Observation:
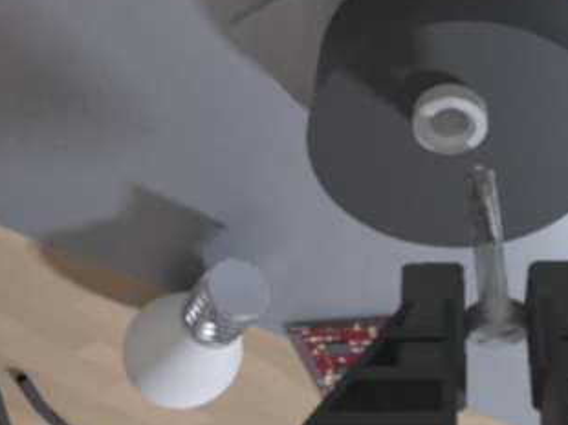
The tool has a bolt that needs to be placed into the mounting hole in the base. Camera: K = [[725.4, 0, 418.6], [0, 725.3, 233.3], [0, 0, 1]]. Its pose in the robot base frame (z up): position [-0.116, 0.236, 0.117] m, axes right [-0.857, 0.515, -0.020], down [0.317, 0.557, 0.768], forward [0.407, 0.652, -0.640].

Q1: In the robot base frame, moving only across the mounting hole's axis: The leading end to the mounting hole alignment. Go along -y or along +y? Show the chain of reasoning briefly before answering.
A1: Move right ≈ -4.7 mm, along [-0.89, 0.45, 0.00]
Move to the far side ≈ -9.6 mm, along [0.45, 0.89, 0.00]
y: -4.7 × 0.45 + -9.6 × 0.89 = -10.7 mm
Answer: -y
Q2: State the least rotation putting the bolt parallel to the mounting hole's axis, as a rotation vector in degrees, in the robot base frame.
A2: [6, 0, 0]
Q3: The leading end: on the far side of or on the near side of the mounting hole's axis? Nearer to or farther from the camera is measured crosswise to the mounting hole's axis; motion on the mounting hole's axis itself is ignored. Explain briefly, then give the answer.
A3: Leading end at [479, 174], mounting hole at [449, 126]
Gap along the axis ≈ 1.7 mm
Pushed straight in, it lands at [479, 167]
Its miss has a component of 41.4 px to the far side
Scale that way ≈ 4.32 px/mm
Offset = 41.4 / 4.32 = 9.6 mm
Answer: far side
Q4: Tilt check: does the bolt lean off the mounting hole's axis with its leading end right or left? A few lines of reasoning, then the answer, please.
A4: Leading end at [479, 174]
30 mm back along its center line: [497, 330]
If it were straight, that would be at [486, 321]
The difference has a component of 11.2 px right
At about 6.81 px/mm, that's 11.2 / 6.81 = 1.6 mm
Its back end leans asin(1.6 / 30) = 3° that way, so its leading end points left
Answer: left
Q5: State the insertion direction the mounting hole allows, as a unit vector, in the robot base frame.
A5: [0.00, 0.00, -1.00]
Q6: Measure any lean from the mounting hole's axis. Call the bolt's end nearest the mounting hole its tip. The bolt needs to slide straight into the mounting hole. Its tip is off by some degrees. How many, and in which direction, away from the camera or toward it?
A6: 6 degrees, toward the camera.
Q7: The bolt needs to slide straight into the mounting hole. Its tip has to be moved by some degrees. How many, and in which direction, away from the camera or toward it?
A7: 6 degrees, away from the camera.
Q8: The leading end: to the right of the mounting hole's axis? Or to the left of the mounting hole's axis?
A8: right
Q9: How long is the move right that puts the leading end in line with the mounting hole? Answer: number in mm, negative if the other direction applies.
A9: -4.7
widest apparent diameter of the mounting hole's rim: 39 px
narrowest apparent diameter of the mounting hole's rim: 29 px
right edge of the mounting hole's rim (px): [469, 126]
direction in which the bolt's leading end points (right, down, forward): [-0.04, -0.82, 0.57]
